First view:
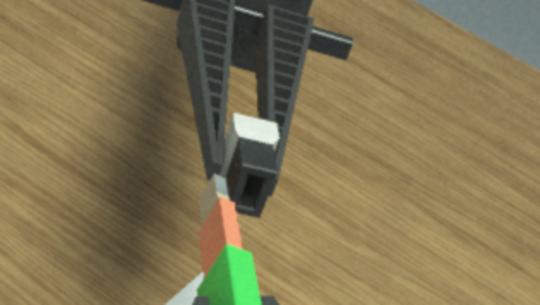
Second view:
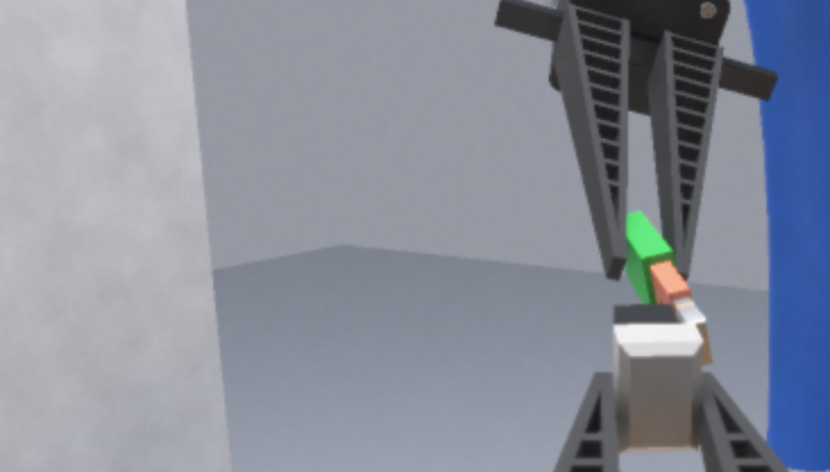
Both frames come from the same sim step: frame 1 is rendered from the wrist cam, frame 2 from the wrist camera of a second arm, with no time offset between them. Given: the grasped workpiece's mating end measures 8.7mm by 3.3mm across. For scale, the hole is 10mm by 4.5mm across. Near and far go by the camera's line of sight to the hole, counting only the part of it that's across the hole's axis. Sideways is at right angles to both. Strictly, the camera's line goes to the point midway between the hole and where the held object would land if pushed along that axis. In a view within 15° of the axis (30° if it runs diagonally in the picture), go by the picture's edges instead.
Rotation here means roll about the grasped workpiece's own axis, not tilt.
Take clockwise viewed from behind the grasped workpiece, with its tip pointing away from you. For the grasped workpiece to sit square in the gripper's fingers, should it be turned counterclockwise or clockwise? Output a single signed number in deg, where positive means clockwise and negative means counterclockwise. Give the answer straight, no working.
-27.3
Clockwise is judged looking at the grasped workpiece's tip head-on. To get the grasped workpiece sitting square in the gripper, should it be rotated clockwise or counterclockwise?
clockwise
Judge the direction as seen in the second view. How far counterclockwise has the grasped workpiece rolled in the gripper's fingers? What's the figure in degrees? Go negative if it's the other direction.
+27.3
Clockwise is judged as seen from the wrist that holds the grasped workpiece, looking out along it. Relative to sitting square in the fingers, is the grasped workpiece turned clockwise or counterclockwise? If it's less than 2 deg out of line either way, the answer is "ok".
clockwise
